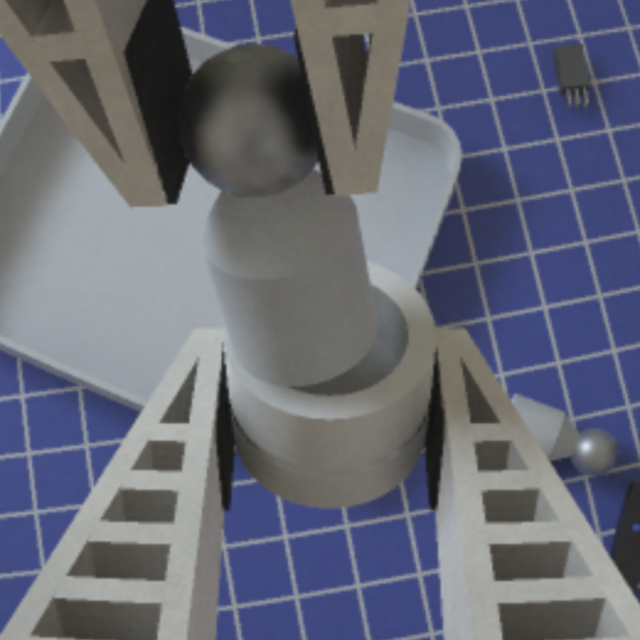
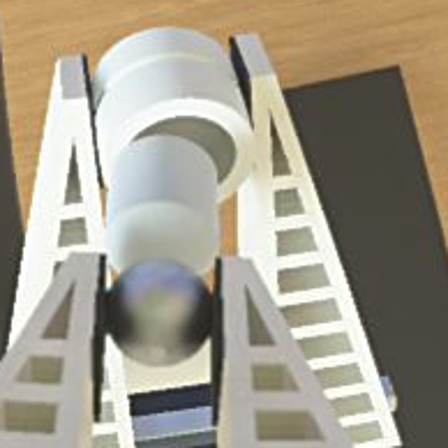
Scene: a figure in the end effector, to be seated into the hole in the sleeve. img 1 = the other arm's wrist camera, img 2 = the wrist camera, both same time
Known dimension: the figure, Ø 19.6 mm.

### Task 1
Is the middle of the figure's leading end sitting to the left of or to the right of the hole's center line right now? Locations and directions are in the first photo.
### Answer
left
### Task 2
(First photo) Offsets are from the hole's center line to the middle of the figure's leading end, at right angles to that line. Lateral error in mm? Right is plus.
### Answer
-3.4 mm
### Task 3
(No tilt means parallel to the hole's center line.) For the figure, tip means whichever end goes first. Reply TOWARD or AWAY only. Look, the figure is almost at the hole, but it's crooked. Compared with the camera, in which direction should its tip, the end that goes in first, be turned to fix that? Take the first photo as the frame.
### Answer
AWAY
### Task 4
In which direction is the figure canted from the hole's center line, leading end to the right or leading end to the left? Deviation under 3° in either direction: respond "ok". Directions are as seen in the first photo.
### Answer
right
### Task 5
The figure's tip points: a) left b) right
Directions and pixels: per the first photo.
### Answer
b
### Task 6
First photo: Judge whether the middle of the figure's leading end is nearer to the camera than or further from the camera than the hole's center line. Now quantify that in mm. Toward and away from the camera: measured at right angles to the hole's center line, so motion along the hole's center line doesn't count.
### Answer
1.7 mm nearer
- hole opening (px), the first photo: (329, 332)
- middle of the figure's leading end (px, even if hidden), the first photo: (304, 333)
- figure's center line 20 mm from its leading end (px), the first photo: (277, 219)
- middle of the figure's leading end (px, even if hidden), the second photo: (163, 176)
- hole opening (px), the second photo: (179, 160)
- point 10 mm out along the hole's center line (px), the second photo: (188, 197)
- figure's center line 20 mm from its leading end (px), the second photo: (161, 250)
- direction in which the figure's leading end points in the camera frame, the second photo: [-0.01, -0.52, 0.86]
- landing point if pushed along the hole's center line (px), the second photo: (162, 169)
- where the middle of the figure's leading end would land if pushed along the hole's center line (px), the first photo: (304, 343)
